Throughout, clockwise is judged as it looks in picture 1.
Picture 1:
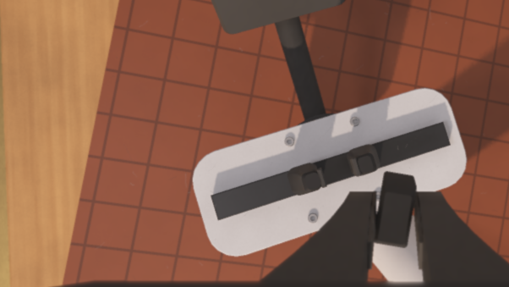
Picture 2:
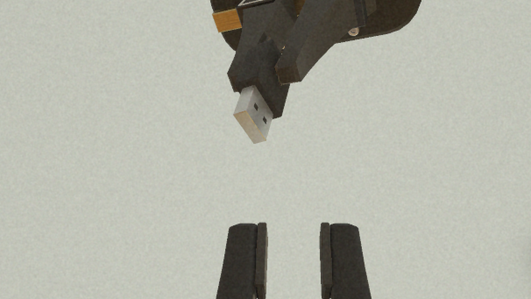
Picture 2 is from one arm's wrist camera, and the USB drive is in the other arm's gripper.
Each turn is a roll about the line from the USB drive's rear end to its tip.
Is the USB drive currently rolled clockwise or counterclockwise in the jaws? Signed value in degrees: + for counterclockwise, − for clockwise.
-9
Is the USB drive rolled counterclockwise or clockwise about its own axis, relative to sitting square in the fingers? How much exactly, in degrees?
clockwise, 9°
